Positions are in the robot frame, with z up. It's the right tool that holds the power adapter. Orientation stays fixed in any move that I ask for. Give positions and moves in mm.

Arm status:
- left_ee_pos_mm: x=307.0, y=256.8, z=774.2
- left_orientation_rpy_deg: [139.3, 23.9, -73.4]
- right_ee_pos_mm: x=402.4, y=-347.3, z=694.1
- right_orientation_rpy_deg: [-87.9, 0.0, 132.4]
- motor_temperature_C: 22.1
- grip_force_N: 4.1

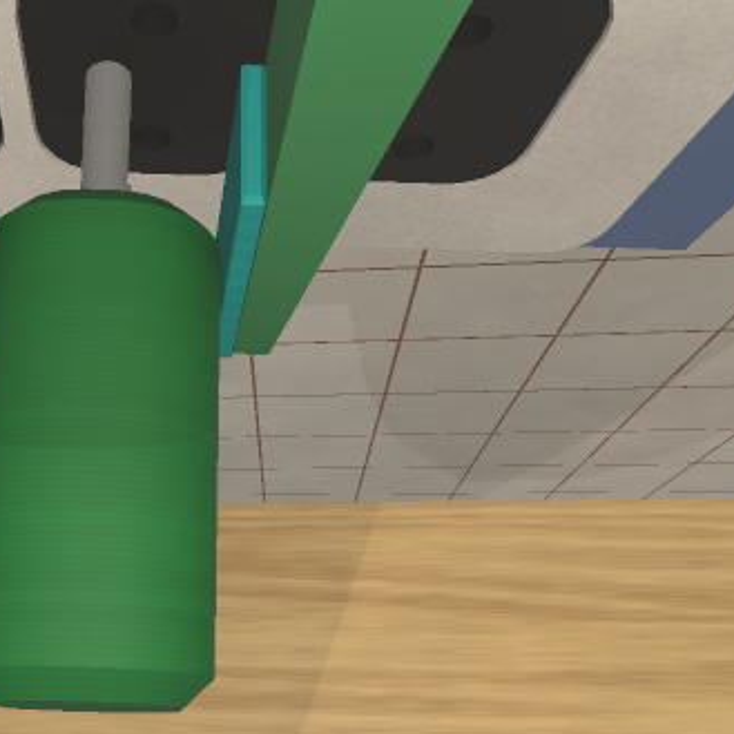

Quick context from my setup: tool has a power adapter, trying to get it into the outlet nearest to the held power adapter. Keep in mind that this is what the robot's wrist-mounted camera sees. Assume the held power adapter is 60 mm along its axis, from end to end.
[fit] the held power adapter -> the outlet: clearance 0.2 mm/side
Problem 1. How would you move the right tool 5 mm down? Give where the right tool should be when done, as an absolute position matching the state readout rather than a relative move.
x=402.4, y=-347.3, z=689.1
